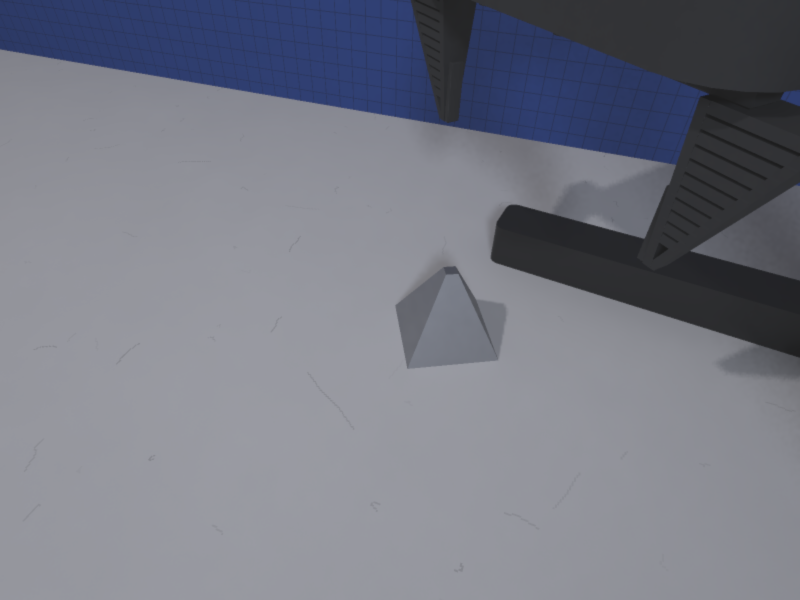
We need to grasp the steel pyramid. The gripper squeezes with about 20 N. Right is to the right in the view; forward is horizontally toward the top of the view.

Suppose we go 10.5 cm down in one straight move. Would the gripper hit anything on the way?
Yes
